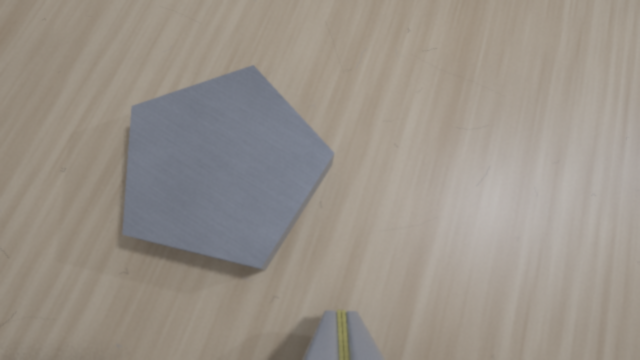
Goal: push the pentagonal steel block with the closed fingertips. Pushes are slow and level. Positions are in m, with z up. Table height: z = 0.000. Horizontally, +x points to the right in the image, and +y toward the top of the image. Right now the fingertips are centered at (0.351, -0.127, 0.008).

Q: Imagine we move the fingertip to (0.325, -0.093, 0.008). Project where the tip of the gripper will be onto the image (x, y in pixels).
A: (260, 211)

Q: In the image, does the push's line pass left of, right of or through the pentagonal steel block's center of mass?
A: Through it

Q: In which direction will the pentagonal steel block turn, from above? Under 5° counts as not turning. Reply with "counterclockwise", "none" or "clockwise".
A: none

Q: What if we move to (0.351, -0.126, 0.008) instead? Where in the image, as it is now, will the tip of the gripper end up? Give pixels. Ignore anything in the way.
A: (339, 317)

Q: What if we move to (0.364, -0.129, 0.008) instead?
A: (382, 329)
